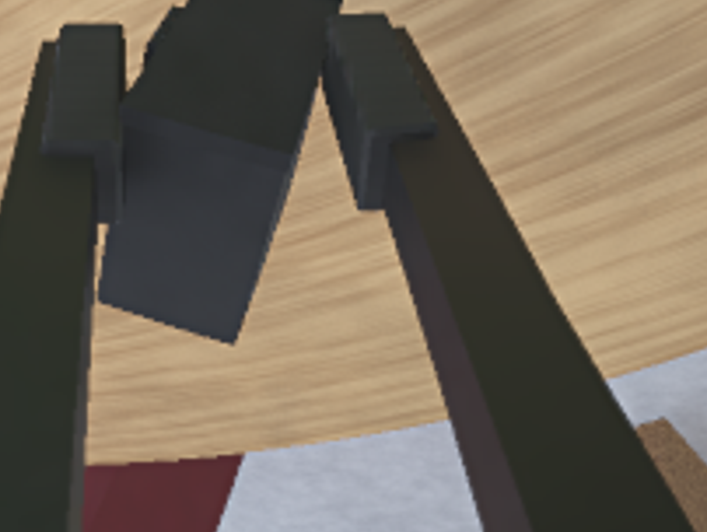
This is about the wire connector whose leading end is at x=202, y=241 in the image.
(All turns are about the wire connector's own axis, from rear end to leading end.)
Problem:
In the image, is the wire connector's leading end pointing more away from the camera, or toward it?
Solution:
Away

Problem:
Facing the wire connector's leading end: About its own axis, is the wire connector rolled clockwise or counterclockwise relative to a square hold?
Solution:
Counterclockwise
